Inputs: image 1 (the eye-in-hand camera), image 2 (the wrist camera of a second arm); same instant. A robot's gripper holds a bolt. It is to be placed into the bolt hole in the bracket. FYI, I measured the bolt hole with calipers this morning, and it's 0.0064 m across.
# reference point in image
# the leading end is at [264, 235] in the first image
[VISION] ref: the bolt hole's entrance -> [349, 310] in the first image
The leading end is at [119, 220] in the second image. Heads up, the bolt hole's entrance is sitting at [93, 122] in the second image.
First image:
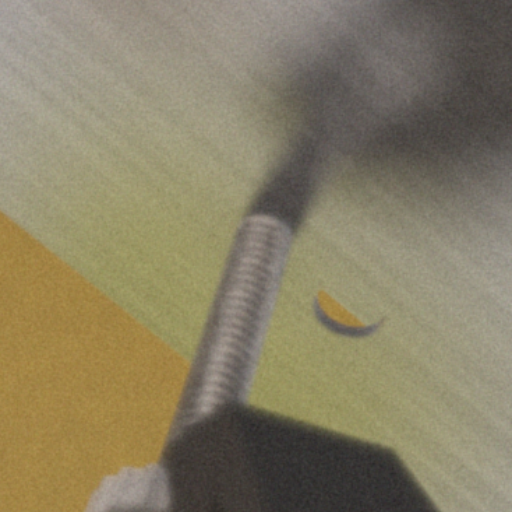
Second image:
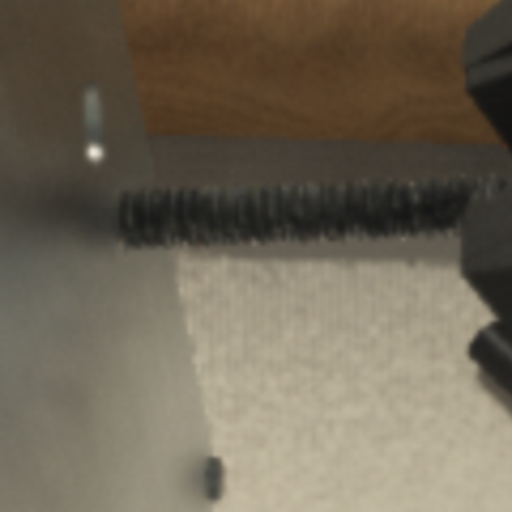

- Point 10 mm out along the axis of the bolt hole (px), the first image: [323, 386]
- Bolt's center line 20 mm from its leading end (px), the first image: [214, 395]
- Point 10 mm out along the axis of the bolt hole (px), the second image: [227, 117]
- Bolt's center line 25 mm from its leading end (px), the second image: [435, 207]
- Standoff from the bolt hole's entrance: 0.0 cm
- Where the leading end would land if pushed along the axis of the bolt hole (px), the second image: [115, 220]
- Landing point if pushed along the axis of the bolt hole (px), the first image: [265, 233]
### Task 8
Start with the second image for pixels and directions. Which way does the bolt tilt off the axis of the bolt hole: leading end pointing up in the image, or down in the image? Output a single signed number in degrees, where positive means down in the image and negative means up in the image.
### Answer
0
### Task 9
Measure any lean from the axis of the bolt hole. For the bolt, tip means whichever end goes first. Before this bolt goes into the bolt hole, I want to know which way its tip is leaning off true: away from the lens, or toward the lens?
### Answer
Away from the lens
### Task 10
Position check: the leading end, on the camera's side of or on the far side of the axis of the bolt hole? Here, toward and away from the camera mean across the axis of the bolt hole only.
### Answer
Far side
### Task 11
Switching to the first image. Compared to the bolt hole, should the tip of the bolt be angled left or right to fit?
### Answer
Right.
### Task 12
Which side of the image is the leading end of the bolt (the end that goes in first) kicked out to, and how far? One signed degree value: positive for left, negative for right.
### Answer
4°
